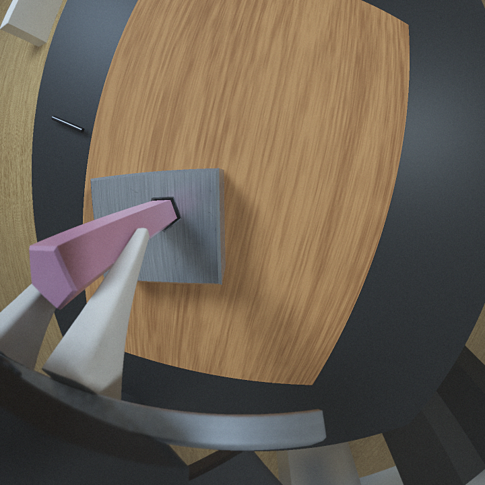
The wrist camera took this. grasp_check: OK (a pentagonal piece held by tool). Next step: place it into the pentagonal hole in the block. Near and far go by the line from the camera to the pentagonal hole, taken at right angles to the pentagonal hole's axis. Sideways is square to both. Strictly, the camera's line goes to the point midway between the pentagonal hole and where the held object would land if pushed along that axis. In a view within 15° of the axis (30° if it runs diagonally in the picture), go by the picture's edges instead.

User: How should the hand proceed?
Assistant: It's lined up and straight, so guide it straight in.

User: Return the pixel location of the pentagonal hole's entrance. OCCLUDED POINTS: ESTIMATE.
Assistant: [163, 213]

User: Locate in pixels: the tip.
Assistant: [162, 213]

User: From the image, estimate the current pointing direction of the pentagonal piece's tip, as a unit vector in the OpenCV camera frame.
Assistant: [0.00, -0.28, 0.96]

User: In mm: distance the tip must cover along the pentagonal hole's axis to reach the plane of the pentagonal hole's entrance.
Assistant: 1.4 mm

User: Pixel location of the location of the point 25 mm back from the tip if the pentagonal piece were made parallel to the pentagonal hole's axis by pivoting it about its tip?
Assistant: [146, 220]

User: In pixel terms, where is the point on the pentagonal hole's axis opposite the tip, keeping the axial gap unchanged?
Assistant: [162, 213]

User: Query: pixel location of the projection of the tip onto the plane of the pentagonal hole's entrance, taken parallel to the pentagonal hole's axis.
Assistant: [163, 212]
